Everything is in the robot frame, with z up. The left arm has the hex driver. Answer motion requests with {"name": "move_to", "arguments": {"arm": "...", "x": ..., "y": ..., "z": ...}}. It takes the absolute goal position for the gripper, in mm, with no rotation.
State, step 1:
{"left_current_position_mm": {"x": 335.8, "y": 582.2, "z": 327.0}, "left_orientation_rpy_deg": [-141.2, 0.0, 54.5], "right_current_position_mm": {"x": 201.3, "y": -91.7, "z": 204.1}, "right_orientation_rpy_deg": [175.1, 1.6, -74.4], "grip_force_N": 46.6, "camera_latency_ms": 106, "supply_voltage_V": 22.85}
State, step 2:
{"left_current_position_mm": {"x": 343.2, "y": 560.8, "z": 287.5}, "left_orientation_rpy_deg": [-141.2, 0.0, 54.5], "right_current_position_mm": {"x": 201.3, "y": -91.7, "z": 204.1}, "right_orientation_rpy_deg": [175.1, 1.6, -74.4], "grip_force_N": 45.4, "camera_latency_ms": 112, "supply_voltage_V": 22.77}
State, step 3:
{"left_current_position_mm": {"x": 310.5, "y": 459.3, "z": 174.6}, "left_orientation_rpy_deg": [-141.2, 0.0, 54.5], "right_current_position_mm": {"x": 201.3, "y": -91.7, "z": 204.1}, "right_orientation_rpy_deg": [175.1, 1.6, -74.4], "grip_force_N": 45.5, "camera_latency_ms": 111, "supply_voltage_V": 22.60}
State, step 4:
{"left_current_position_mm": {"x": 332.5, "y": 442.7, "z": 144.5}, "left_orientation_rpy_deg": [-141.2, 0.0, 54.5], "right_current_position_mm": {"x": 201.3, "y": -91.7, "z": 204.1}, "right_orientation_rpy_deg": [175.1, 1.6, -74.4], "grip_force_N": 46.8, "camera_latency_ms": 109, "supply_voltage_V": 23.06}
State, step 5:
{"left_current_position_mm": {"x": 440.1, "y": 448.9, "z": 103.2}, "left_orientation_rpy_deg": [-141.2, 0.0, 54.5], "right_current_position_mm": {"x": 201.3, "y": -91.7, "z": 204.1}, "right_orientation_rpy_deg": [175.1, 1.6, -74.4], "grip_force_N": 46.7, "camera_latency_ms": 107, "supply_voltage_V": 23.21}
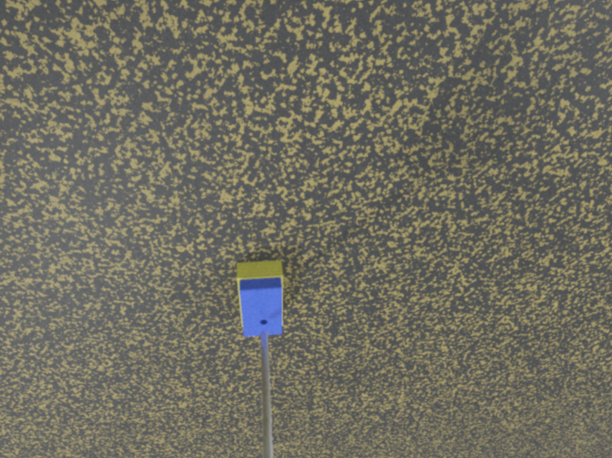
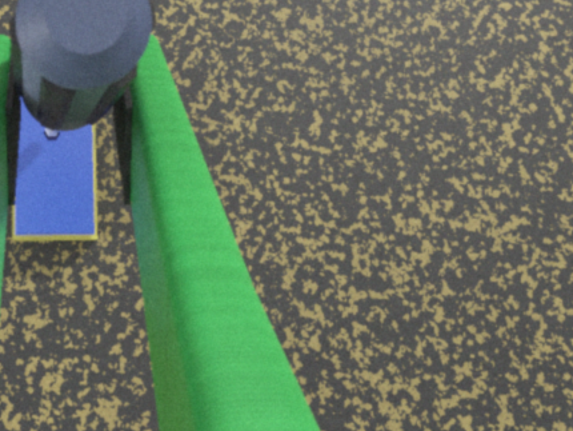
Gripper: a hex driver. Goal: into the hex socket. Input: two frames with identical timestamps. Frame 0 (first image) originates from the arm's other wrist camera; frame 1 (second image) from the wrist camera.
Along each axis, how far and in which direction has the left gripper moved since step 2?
{"x": 96.9, "y": -111.9, "z": -184.3}

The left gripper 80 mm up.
{"name": "move_to", "arguments": {"arm": "left", "x": 440.1, "y": 448.9, "z": 183.2}}

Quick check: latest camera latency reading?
107 ms
